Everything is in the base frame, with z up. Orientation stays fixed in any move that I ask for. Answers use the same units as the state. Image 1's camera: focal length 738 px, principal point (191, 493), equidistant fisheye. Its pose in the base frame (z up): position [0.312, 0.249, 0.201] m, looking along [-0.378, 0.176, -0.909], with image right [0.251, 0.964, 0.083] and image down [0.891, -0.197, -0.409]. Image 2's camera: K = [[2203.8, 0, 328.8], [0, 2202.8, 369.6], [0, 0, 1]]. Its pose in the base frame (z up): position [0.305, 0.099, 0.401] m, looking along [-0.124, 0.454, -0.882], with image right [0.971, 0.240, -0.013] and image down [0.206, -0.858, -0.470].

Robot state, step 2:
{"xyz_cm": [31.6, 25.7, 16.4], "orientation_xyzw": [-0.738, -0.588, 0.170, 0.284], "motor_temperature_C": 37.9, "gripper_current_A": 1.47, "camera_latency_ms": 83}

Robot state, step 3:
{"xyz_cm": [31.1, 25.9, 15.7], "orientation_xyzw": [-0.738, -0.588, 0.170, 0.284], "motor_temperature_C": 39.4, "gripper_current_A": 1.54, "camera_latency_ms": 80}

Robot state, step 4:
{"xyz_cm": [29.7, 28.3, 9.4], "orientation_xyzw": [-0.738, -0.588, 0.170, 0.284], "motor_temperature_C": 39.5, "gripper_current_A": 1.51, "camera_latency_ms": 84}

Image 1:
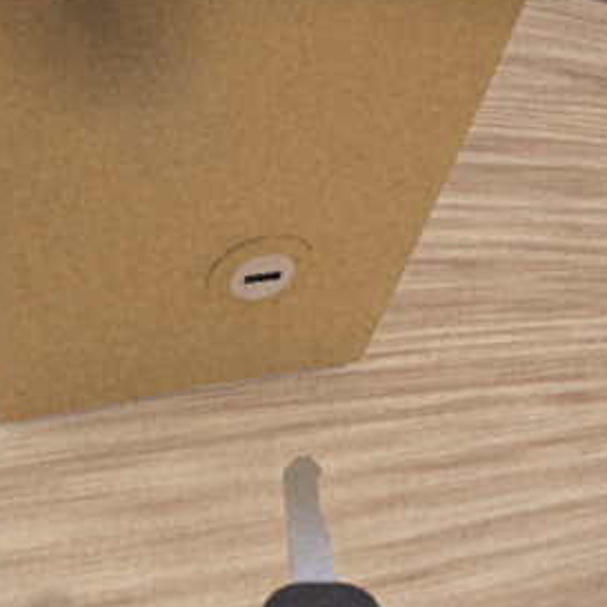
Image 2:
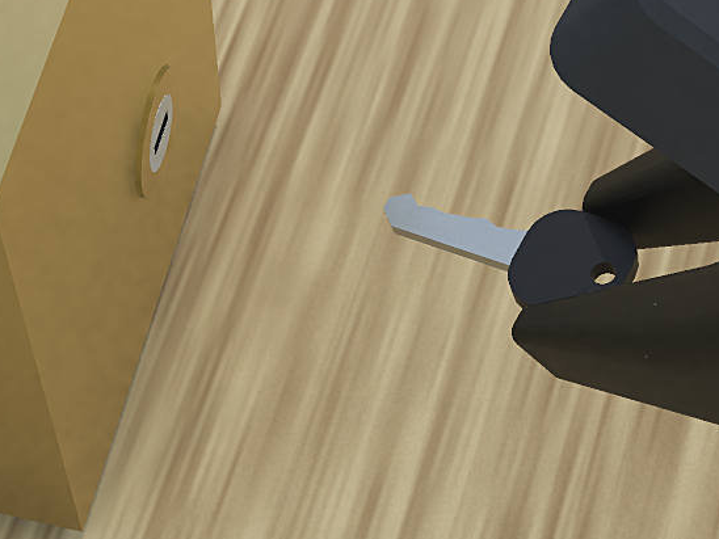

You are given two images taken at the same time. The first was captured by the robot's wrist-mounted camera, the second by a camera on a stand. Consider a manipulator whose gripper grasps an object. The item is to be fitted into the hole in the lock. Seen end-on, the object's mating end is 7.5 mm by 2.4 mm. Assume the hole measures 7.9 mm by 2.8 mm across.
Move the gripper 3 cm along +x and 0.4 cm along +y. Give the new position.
[32.7, 28.7, 9.4]
